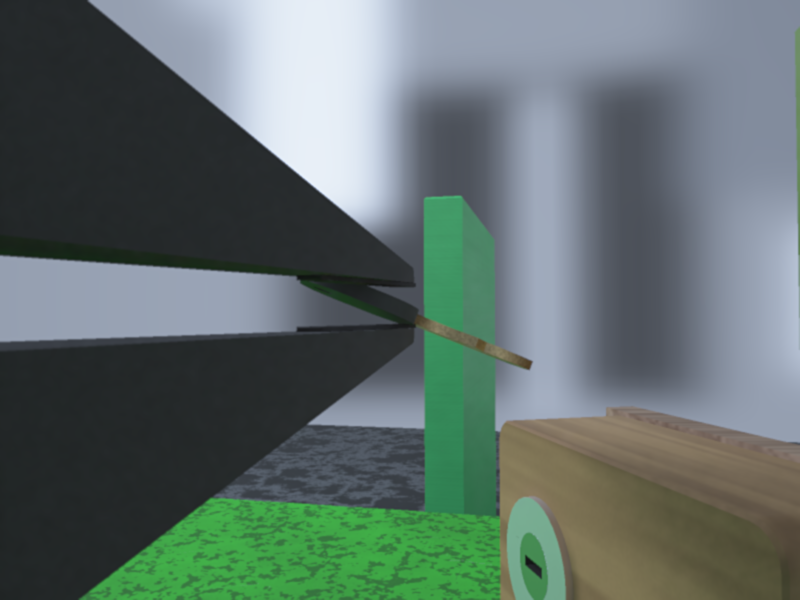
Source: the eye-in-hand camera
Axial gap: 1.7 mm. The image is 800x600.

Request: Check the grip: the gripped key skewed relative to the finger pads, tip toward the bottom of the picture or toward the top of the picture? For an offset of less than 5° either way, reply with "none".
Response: Down
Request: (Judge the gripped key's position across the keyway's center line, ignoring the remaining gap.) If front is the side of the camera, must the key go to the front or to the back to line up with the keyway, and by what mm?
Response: To the back, 12.8 mm.
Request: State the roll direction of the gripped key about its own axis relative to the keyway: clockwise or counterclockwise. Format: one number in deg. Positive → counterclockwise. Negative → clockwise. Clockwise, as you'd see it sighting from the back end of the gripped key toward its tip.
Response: 0
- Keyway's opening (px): (533,566)
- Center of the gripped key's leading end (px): (529,365)
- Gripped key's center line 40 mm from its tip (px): (355,295)
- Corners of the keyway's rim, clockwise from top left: (525,554), (541,568), (542,579), (525,565)
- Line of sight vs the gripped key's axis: 68°
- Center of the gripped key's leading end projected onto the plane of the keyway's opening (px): (536,365)
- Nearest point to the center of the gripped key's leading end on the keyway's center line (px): (526,567)
